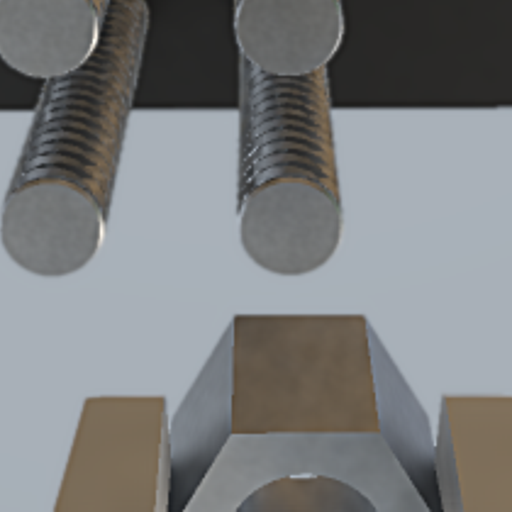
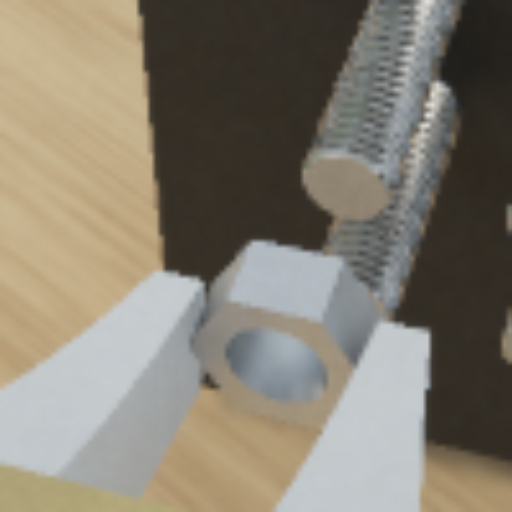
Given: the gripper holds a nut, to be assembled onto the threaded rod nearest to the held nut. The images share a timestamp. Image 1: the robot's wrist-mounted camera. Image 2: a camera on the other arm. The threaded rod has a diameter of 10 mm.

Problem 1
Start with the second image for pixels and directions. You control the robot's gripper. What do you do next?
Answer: It's lined up and straight, so push it straight on.
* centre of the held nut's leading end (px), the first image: (299, 412)
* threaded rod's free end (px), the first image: (290, 229)
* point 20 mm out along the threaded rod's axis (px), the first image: (301, 465)
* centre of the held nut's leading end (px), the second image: (301, 302)
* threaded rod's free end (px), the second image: (345, 188)
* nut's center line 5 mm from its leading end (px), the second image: (286, 339)
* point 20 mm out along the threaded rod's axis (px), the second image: (291, 328)
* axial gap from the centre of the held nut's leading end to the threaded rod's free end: 16 mm
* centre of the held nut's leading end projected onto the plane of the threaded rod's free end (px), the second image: (345, 188)
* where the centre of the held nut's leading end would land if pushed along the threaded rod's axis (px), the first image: (291, 229)
